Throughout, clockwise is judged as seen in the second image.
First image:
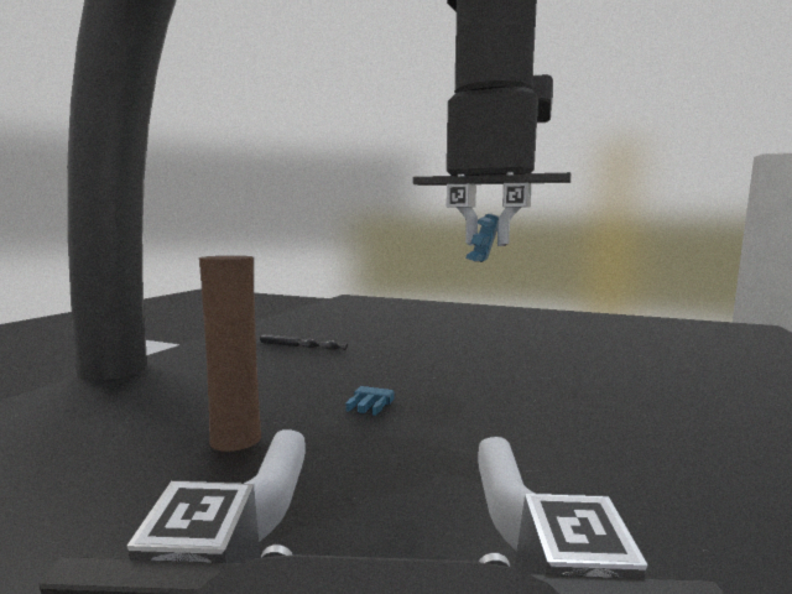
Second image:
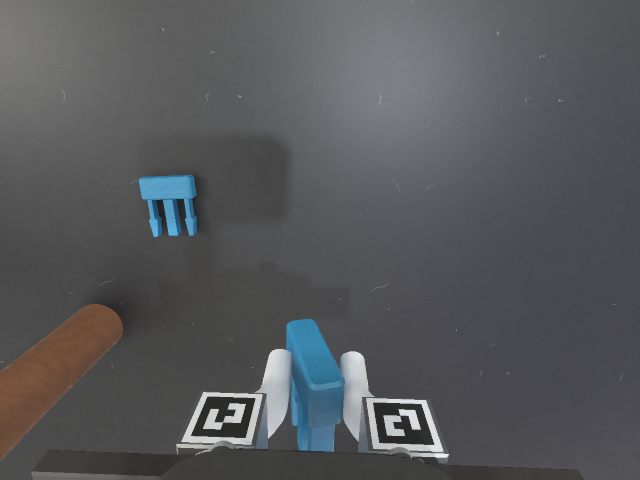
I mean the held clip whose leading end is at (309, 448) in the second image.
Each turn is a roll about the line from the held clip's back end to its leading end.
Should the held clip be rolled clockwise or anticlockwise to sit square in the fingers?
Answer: Clockwise

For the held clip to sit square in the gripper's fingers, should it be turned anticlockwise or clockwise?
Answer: Clockwise

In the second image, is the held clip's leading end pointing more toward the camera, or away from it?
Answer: Away
